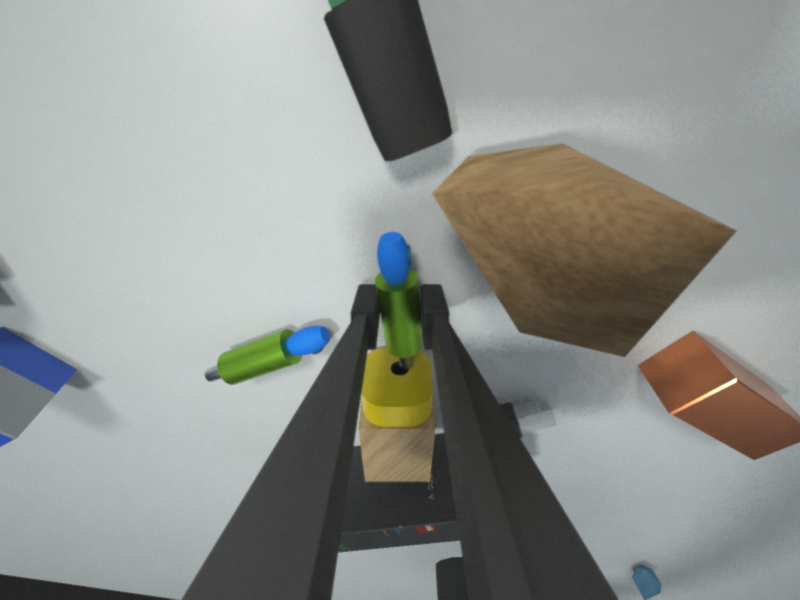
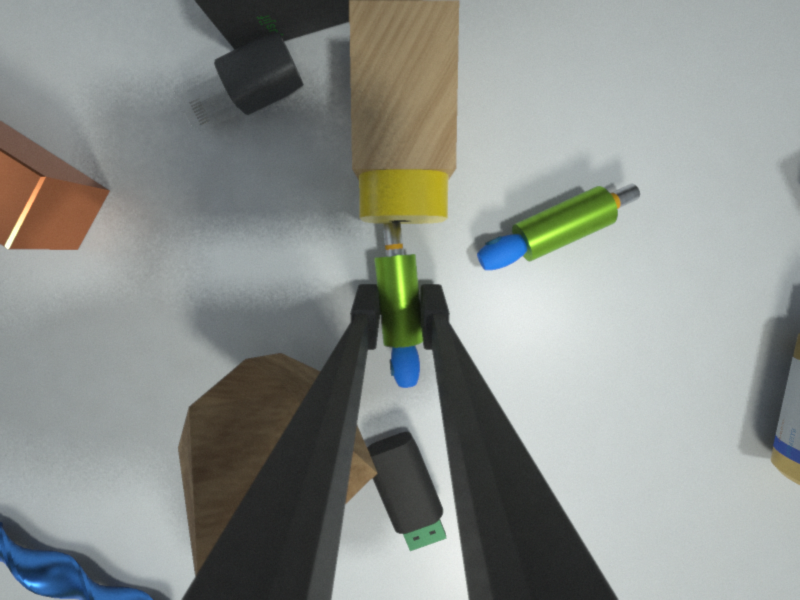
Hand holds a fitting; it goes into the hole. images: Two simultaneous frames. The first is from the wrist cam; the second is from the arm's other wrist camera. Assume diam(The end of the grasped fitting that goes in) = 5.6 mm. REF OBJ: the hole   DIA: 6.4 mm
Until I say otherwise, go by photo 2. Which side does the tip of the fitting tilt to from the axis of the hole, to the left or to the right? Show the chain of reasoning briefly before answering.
Tip at [391, 223]
50 mm back along its center line: [406, 377]
If it were straight, that would be at [392, 377]
The difference has a component of 14.6 px to the right
At about 3.04 px/mm, that's 14.6 / 3.04 = 4.8 mm
Its back end leans asin(4.8 / 50) = 6° that way, so its tip points to the left
Answer: left
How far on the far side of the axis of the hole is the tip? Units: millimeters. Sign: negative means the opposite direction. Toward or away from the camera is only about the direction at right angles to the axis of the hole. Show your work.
Photo 2: tip at [391, 223], hole at [400, 221]
Photo 1: tip at [407, 363], hole at [399, 368]
Let g be the gap along the axis, d the offset away from photo 2's camera, and s the offset to the right in photo 2
s ≈ -2.6 mm
In photo 2 it looks 0.6 mm out along the axis: 1.0 g + 0.09 d = 0.6
In photo 1 it looks 1.8 mm out along the axis: 0.65 g + 0.76 d + 0.01 s = 1.8
Solving: g = 0.4 mm, d = 2.0 mm
Answer: 2.0
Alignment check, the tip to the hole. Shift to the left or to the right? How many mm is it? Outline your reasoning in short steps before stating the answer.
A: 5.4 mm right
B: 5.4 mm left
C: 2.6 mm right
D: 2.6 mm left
Tip at [391, 223], hole at [400, 221]
Gap along the axis ≈ 0.4 mm
Pushed straight in, it lands at [391, 221]
Its miss has a component of 8.4 px to the left
Scale that way ≈ 3.24 px/mm
Offset = 8.4 / 3.24 = 2.6 mm
Answer: C
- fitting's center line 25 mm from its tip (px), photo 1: [400, 311]
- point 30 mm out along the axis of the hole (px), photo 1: [399, 304]
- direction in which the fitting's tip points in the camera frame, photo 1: [0.10, 0.77, 0.63]
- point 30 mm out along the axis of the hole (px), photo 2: [400, 317]
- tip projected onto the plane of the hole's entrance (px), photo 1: [407, 363]
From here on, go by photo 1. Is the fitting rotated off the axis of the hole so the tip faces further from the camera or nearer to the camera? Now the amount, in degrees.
0°
